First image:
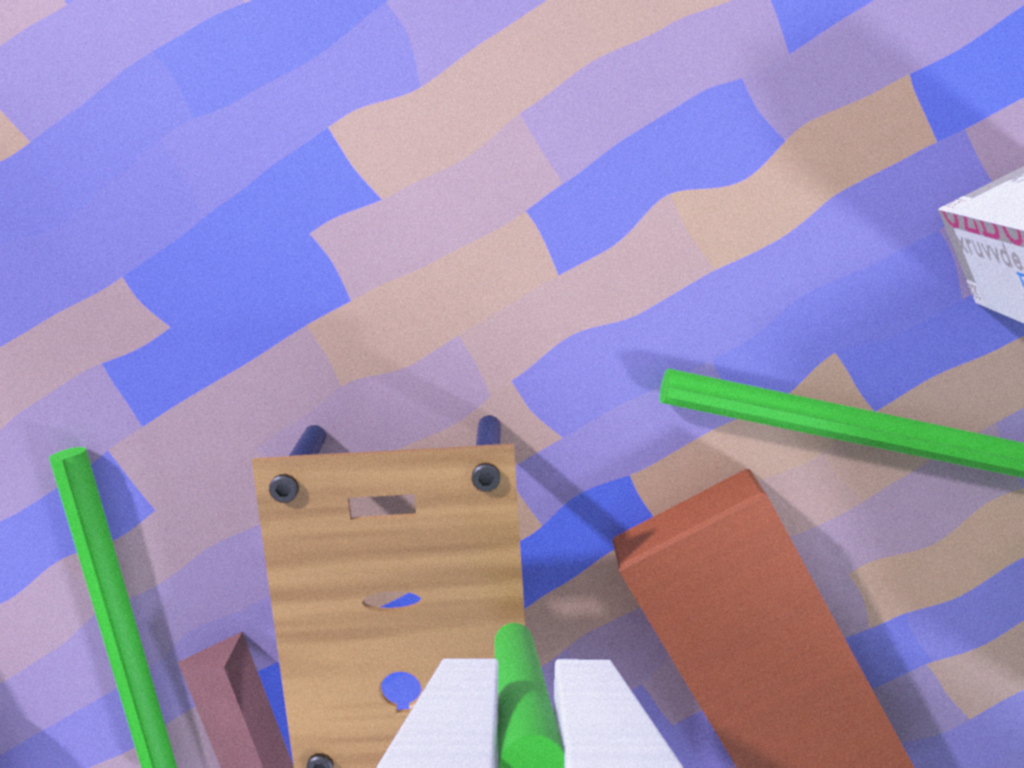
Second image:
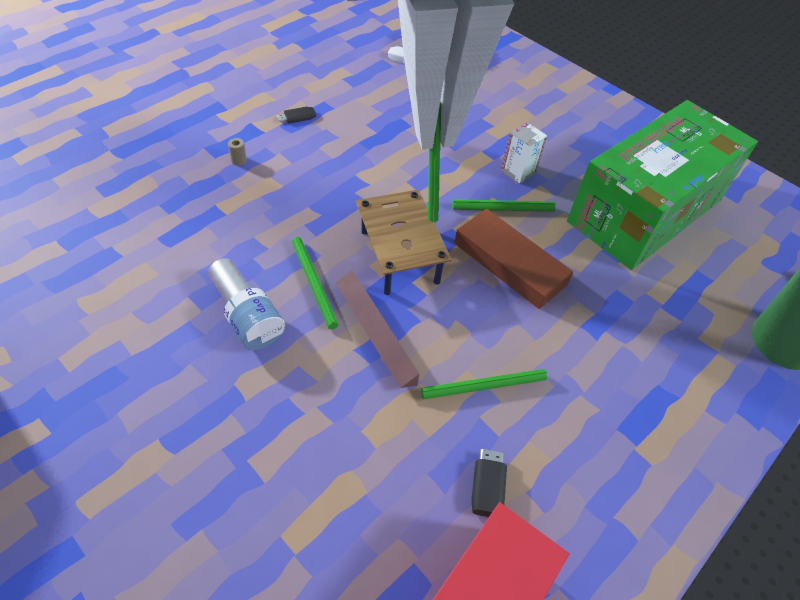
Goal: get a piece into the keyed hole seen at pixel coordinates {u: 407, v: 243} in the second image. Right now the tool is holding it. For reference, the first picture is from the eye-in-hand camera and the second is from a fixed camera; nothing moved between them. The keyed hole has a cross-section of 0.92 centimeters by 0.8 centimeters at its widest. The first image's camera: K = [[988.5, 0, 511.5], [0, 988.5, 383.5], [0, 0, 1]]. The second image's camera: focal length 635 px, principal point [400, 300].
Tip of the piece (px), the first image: [513, 642]
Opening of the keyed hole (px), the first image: [400, 690]
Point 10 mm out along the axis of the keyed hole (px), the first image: [395, 721]
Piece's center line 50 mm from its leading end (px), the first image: [523, 703]
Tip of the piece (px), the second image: [433, 219]
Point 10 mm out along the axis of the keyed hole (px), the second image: [408, 233]
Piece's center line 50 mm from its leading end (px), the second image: [434, 150]
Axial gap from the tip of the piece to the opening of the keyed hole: 5.5 mm
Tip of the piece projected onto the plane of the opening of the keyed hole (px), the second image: [432, 225]
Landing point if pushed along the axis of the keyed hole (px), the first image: [513, 627]
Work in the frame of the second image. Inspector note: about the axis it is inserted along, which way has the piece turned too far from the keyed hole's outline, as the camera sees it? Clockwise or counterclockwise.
clockwise
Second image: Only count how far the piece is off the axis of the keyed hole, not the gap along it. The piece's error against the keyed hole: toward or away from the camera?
Away
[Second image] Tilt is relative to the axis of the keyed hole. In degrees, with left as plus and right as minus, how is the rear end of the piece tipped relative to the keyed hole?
+6°
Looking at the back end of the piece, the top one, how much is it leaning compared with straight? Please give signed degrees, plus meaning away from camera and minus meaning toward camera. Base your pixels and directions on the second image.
+20°
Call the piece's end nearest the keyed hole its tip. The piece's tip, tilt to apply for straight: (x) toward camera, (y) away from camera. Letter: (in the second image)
y
